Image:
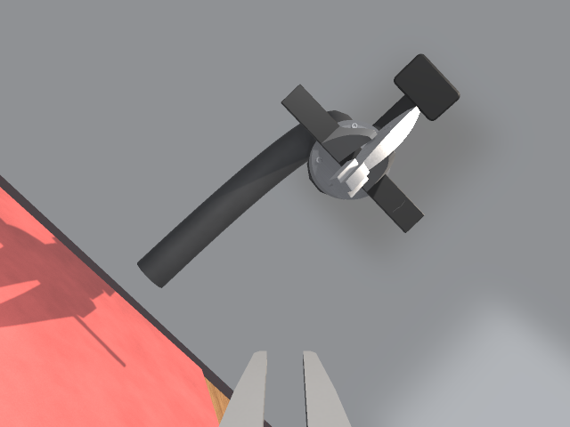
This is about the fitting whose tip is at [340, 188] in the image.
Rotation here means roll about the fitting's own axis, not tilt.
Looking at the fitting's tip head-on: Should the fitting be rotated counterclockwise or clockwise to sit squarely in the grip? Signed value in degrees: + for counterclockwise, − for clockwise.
14.9
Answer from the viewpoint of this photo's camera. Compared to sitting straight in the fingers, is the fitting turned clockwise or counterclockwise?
Clockwise
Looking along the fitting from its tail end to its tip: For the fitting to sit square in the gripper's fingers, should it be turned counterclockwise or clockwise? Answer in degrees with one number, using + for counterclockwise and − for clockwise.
-14.9
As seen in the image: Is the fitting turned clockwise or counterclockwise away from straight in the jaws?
Clockwise
